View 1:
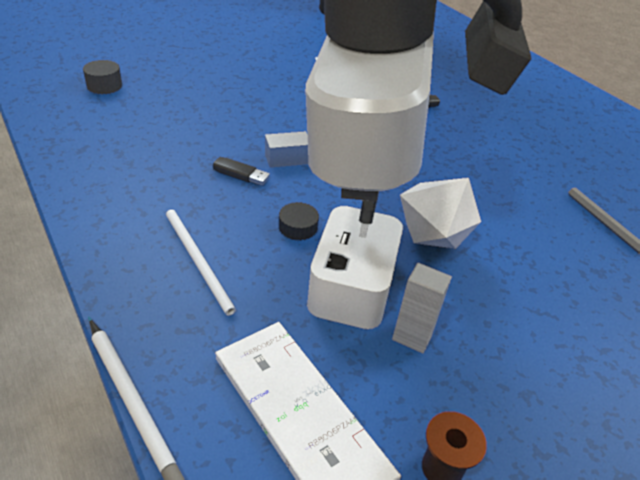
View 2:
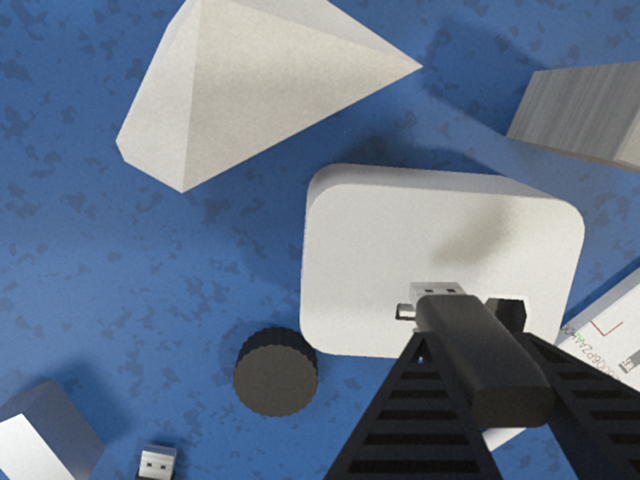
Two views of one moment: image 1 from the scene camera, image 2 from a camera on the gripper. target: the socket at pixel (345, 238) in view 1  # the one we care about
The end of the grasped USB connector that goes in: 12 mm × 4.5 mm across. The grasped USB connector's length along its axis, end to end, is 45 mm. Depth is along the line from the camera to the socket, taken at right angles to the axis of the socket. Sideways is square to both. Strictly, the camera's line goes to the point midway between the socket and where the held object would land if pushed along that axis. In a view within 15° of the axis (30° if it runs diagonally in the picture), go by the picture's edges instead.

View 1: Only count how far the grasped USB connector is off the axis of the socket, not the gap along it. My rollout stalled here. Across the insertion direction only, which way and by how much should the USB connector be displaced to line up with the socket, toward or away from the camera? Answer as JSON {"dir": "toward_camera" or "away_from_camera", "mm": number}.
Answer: {"dir": "away_from_camera", "mm": 0.9}

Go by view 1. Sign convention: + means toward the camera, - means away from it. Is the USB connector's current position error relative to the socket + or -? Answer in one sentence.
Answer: The error is +.

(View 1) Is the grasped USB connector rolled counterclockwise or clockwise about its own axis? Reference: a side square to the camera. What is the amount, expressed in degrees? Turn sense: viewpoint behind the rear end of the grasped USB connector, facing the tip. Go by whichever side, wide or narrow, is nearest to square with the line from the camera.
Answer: Counterclockwise, 1°

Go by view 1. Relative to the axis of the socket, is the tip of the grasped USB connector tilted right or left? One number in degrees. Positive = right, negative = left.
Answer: -1

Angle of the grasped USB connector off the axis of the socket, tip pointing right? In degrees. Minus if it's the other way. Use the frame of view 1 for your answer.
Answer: -1
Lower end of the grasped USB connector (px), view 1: x=363, y=231
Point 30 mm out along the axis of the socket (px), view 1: x=350, y=201
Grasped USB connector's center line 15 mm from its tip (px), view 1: x=367, y=213
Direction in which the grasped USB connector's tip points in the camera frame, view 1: [-0.09, 0.73, 0.68]
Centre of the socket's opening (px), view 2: x=418, y=313
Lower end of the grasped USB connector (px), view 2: x=432, y=290
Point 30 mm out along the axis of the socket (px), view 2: x=451, y=378
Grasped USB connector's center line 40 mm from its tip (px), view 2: x=498, y=386
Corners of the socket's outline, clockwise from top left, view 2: x=397, y=303, x=443, y=305, x=439, y=322, x=394, y=320
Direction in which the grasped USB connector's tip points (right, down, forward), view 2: [-0.03, -0.29, 0.96]
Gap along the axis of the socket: 8.6 mm
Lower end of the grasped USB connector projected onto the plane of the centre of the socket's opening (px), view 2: x=424, y=276
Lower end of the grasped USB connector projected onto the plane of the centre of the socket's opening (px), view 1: x=361, y=241

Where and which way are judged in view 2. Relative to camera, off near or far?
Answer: Near

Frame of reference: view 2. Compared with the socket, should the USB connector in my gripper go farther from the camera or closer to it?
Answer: It should go farther from the camera.
